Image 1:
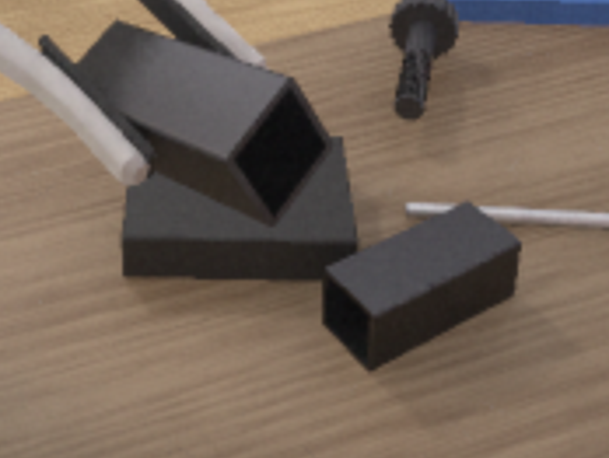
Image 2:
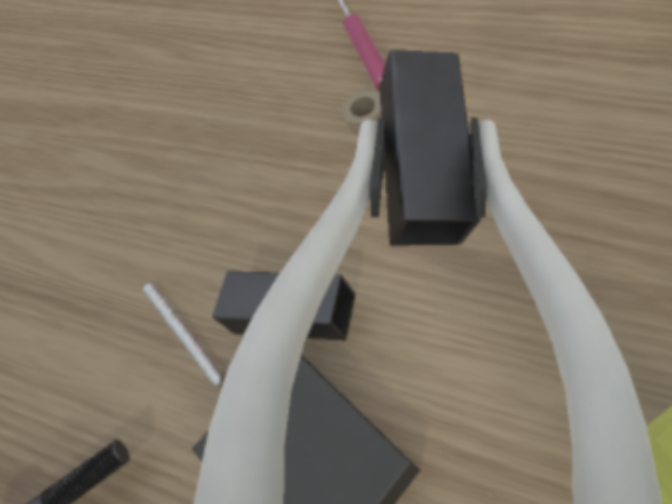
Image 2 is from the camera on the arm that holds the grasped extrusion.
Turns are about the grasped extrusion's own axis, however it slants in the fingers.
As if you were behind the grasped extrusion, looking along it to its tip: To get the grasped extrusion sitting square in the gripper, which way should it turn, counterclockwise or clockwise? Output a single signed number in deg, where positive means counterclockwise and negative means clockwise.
13
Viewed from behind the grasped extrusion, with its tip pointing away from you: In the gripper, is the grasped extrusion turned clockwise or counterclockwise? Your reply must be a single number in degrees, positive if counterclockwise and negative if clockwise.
-13
